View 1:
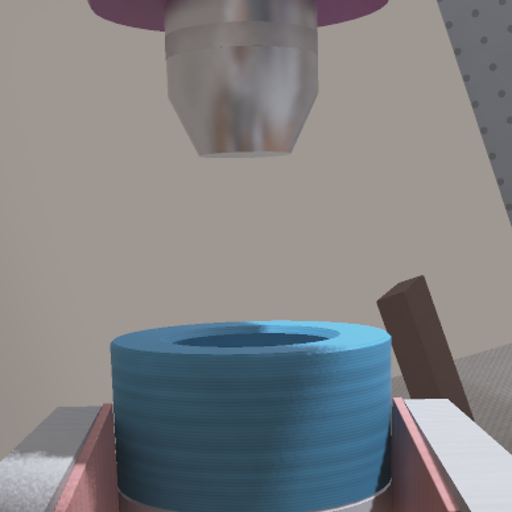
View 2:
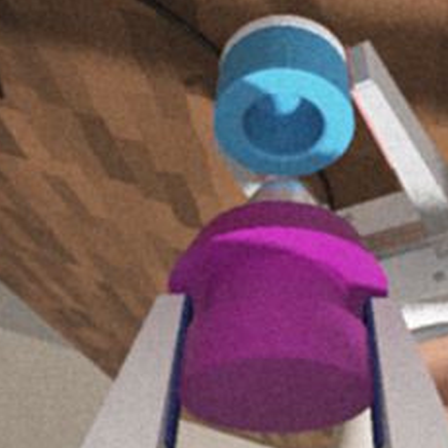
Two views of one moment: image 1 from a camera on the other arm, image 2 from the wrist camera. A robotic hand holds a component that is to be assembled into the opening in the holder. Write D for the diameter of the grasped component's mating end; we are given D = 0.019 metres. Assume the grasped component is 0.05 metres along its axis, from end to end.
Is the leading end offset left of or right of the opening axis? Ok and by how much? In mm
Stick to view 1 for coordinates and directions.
0.0 mm
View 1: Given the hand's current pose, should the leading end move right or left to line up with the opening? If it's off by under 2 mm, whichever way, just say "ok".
ok
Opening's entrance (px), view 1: [250, 335]
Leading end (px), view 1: [245, 155]
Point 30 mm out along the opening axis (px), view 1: [243, 99]
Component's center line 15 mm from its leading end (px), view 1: [241, 31]
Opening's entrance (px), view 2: [283, 128]
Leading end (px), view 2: [281, 194]
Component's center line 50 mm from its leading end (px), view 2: [276, 397]
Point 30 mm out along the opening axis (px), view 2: [281, 216]
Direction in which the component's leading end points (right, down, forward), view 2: [-0.01, -0.79, 0.62]
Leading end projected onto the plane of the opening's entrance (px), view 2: [283, 128]
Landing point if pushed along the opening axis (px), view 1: [250, 335]
